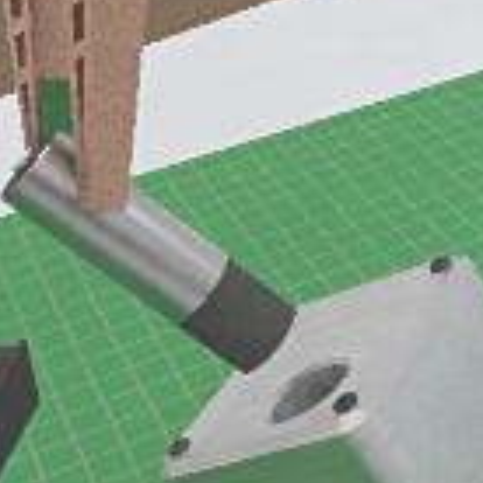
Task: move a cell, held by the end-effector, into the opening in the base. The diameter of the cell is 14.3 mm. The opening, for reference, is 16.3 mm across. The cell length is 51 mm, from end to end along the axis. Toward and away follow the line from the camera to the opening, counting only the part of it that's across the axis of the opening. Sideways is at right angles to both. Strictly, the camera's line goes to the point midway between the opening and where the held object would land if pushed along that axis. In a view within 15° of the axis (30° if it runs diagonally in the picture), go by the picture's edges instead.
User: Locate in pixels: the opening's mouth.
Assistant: (306, 389)
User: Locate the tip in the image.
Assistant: (269, 340)
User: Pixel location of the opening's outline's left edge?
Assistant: (267, 417)
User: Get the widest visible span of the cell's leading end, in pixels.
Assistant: 84 px
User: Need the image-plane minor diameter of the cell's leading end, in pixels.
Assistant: 26 px
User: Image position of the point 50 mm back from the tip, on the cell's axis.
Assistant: (27, 162)
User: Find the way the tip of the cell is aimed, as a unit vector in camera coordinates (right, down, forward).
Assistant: [0.70, 0.61, 0.36]
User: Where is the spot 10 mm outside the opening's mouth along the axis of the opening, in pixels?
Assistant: (275, 344)
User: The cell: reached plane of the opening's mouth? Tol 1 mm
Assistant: no
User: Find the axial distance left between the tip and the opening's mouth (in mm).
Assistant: 11.1 mm
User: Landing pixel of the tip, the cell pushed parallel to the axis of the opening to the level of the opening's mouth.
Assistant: (304, 390)
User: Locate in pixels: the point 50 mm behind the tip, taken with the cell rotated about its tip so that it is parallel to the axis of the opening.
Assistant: (100, 98)
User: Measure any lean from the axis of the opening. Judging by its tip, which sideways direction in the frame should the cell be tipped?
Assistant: Left
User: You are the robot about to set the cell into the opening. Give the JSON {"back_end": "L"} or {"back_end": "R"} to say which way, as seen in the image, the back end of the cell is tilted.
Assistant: {"back_end": "L"}
